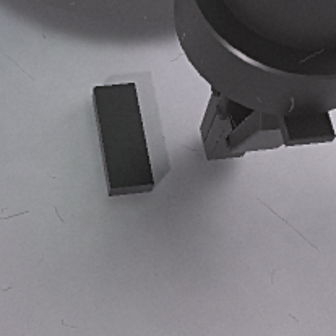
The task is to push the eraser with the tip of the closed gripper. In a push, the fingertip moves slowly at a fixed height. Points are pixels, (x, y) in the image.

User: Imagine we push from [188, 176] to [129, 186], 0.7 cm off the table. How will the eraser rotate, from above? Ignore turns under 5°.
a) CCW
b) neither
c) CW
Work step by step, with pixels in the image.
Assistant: In the image, it goes mostly left.
The center of mass is at [121, 138].
The push's line passes below the center of mass.
Pushing left, below the center of mass, turns it clockwise.
Answer: c
